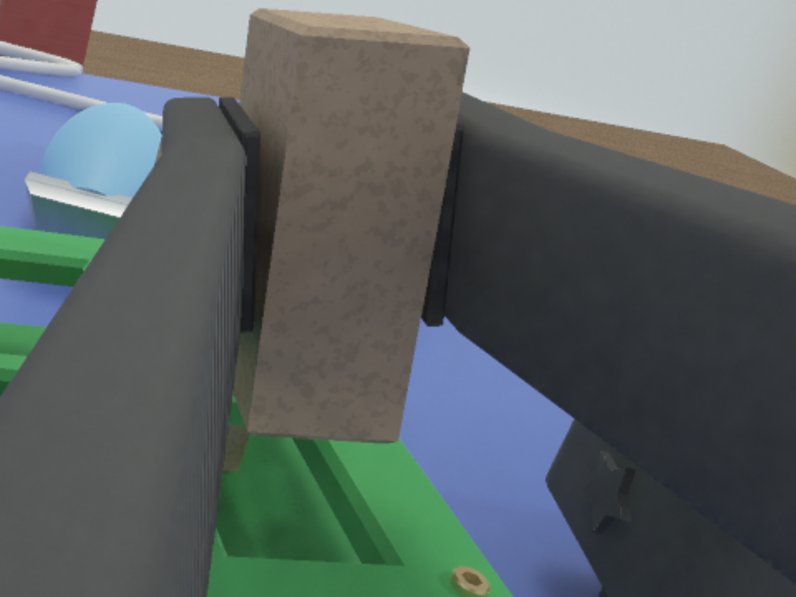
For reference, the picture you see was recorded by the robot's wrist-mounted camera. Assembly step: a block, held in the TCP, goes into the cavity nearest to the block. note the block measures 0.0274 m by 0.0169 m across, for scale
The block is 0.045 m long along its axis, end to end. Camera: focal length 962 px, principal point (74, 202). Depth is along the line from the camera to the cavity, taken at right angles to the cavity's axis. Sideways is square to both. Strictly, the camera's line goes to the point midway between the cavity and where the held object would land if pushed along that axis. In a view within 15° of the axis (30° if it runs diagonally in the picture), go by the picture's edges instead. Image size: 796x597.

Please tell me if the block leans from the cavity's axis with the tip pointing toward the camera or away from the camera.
toward

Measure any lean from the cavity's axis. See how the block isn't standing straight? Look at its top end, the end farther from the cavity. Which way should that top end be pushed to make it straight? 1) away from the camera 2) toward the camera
2

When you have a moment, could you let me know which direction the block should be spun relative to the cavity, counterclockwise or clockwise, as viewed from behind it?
Counterclockwise

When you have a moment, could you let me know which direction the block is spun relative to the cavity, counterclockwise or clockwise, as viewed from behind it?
Clockwise

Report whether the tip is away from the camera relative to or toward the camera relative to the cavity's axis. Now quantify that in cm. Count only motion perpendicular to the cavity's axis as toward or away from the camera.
away, 0.3 cm

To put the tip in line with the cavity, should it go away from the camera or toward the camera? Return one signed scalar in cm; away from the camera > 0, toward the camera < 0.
-0.3

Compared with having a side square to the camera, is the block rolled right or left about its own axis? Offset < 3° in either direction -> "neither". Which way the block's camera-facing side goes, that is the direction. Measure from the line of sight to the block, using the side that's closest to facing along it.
right

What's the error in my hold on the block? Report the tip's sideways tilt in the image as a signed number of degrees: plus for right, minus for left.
10°

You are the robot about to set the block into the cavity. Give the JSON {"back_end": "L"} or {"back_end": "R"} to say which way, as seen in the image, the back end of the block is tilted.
{"back_end": "L"}

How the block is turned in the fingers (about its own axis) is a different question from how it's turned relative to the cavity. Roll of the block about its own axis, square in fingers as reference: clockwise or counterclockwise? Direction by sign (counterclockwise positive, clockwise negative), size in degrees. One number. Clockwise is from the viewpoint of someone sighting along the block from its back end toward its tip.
0
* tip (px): (293, 388)
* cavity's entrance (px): (268, 465)
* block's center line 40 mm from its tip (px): (341, 68)
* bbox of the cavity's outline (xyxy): [166, 388, 390, 557]
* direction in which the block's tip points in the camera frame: [-0.08, 0.96, 0.26]
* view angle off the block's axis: 66°
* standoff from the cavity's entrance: 1.0 cm
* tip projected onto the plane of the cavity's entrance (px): (271, 452)
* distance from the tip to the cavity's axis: 0.3 cm
